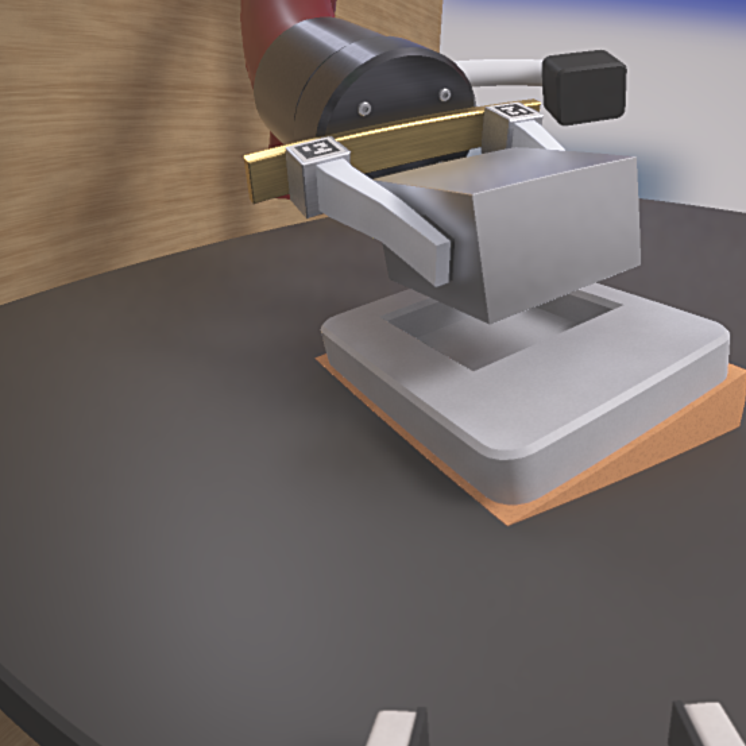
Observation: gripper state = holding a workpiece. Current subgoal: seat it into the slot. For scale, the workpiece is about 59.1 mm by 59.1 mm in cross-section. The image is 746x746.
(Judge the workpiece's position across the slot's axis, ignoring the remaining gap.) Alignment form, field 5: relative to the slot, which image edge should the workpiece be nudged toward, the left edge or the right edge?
Left edge
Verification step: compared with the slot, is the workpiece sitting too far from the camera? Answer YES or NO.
NO
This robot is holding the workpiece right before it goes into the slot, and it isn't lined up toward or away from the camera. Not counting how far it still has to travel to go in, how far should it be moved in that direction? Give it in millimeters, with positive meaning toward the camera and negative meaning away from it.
-14 mm
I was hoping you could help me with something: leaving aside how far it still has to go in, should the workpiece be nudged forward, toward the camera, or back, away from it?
back
